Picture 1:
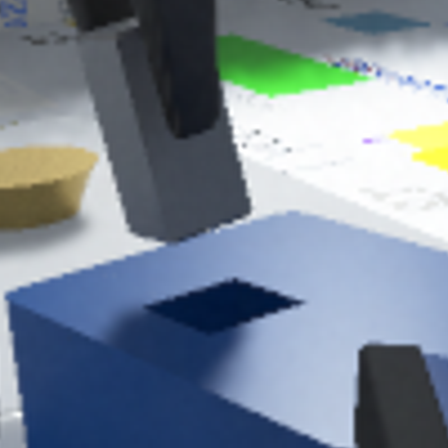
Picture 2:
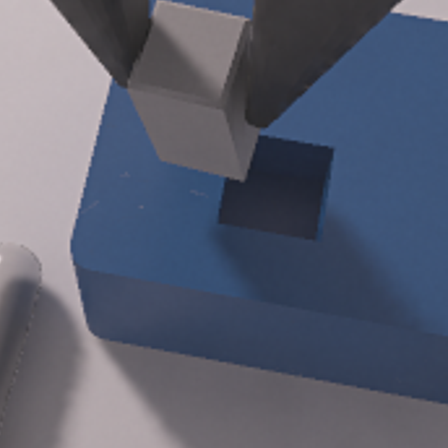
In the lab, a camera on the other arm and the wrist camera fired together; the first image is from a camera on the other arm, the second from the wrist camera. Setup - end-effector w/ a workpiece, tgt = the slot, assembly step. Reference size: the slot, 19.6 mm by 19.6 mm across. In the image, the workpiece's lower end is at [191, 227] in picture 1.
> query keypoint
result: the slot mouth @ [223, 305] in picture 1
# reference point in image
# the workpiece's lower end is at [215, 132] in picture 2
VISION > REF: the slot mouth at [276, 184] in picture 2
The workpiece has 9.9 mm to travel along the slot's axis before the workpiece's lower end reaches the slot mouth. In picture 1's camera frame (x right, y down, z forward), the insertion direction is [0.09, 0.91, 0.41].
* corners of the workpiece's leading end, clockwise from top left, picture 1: [137, 236], [207, 210], [246, 217], [173, 245]
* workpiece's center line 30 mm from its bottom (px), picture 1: [145, 50]
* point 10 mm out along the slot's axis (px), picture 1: [218, 246]
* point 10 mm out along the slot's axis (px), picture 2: [281, 162]
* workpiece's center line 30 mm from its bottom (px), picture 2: [193, 63]
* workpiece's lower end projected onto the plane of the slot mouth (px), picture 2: [213, 155]
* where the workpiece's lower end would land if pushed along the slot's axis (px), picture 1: [196, 283]
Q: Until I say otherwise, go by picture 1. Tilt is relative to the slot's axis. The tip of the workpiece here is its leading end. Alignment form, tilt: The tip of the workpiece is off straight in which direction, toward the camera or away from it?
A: The tip is off straight by 3° toward the camera.
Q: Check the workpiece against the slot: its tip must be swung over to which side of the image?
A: Left
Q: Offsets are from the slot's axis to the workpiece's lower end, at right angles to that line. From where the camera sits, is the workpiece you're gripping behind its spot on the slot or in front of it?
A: Behind
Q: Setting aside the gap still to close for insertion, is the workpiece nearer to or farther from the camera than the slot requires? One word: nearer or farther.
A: farther
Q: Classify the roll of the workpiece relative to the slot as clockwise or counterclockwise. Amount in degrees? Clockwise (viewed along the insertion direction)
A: clockwise, 7°
